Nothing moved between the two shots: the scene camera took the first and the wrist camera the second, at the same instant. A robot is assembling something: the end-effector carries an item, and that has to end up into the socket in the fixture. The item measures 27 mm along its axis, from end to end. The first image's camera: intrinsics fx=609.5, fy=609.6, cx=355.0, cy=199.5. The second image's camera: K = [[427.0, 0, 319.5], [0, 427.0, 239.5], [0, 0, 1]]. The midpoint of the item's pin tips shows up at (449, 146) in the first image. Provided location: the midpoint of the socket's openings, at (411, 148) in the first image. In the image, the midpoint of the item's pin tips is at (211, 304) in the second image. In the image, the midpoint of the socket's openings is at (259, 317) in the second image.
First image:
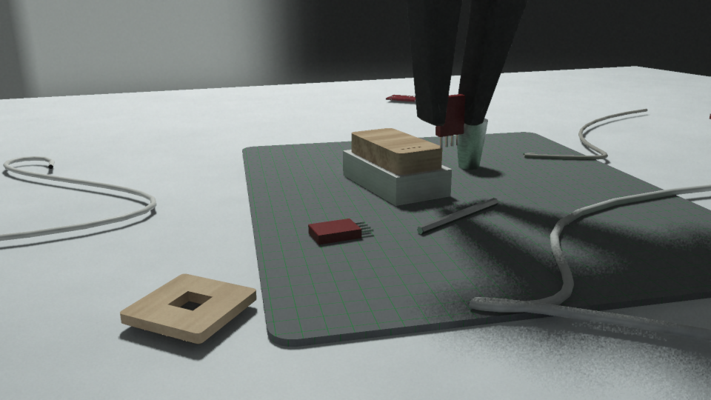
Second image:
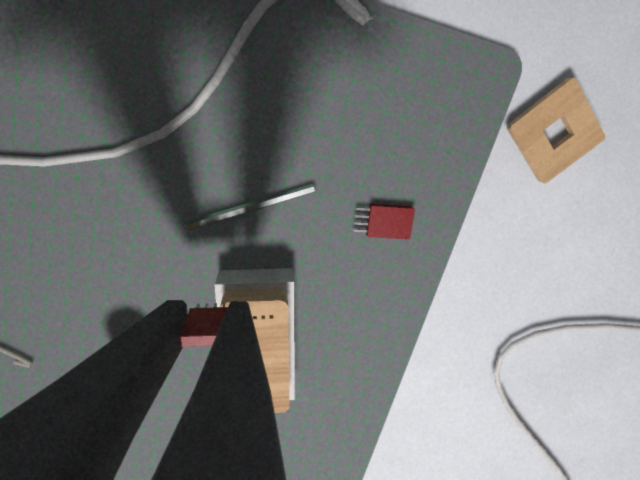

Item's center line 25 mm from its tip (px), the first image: (450, 100)
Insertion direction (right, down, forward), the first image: [0.01, 0.95, 0.32]
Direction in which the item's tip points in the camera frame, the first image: [0.02, 0.94, 0.33]
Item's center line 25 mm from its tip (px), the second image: (203, 337)
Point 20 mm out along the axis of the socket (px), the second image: (257, 343)
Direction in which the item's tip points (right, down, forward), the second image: [-0.12, -0.34, 0.93]
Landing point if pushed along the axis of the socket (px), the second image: (211, 304)
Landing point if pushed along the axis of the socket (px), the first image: (449, 146)
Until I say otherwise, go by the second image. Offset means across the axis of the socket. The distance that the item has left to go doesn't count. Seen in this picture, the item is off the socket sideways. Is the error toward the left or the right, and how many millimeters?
Toward the left, 20 mm
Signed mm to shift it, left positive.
-20 mm
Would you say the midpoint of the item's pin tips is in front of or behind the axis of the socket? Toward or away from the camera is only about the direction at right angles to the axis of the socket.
In front
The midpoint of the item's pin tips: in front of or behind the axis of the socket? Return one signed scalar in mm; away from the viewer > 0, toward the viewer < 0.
-3
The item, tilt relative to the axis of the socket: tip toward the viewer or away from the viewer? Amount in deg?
0 deg
